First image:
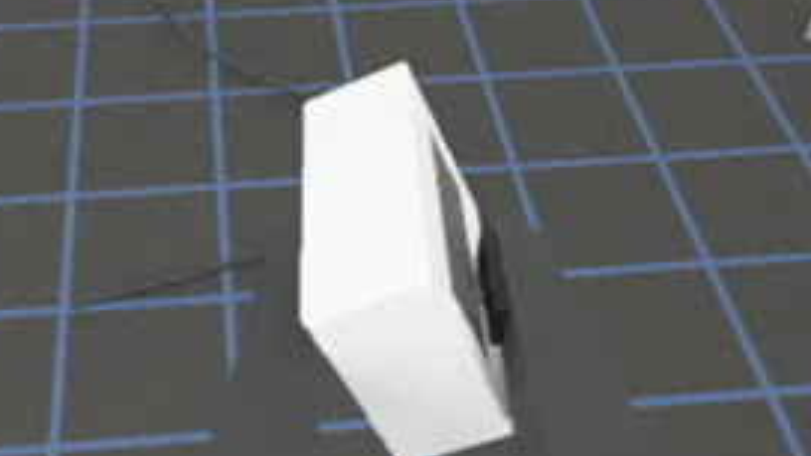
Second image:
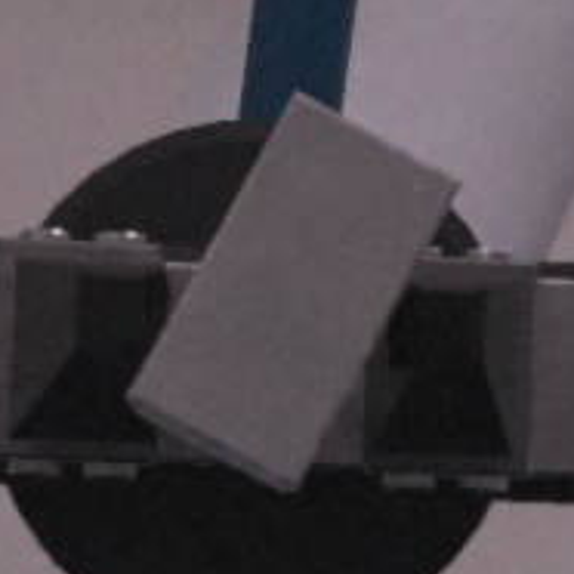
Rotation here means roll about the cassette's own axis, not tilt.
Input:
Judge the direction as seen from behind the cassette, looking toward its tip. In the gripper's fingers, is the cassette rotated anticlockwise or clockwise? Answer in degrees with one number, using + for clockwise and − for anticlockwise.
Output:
-26
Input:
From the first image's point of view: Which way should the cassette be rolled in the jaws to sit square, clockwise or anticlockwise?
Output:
Clockwise
